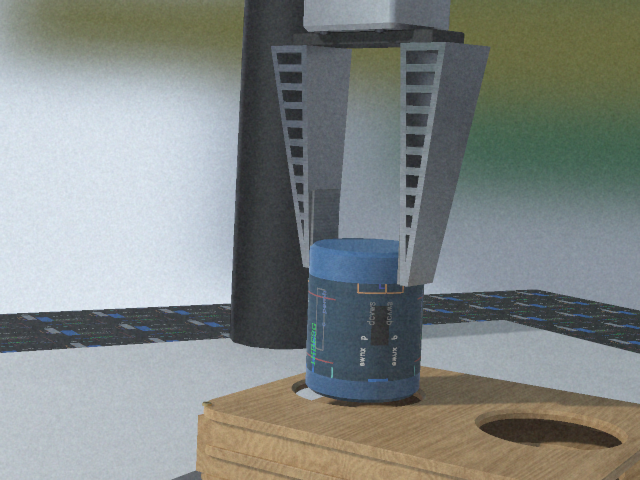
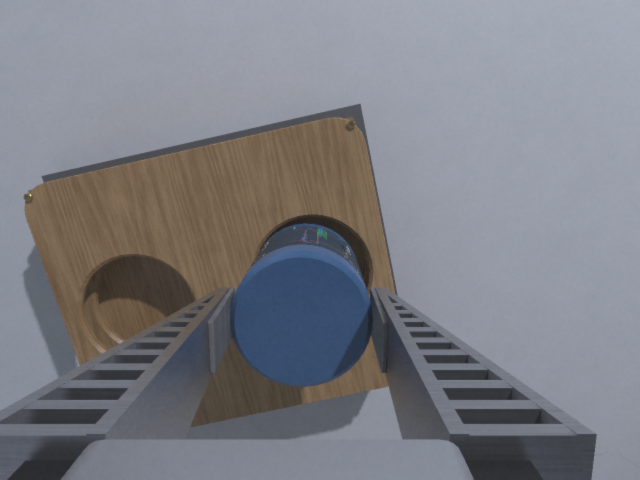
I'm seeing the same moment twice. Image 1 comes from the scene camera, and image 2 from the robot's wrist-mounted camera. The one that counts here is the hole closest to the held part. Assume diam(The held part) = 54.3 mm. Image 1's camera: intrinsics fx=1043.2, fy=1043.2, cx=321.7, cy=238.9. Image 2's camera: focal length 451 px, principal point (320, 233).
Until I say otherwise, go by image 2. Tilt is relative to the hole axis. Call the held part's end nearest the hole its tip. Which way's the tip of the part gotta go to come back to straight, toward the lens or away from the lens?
Toward
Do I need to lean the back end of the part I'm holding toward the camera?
No.
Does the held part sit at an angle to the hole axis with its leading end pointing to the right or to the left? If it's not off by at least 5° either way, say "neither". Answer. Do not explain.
neither
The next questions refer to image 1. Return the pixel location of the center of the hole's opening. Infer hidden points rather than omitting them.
(358, 390)
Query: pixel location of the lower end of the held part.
(362, 387)
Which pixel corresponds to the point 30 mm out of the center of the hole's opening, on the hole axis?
(361, 328)
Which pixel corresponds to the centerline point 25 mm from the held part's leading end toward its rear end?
(364, 336)
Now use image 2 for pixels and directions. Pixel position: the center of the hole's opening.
(312, 274)
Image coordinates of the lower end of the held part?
(306, 274)
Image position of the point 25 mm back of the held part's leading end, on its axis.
(305, 288)
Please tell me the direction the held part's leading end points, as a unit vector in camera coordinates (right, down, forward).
[0.00, -0.18, 0.98]
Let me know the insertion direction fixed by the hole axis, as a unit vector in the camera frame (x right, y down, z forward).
[-0.01, -0.21, 0.98]
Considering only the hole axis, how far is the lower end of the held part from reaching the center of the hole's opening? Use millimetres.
2.2 mm
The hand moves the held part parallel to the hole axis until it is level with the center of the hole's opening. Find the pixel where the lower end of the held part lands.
(306, 272)
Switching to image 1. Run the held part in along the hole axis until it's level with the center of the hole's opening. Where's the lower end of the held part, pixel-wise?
(361, 392)
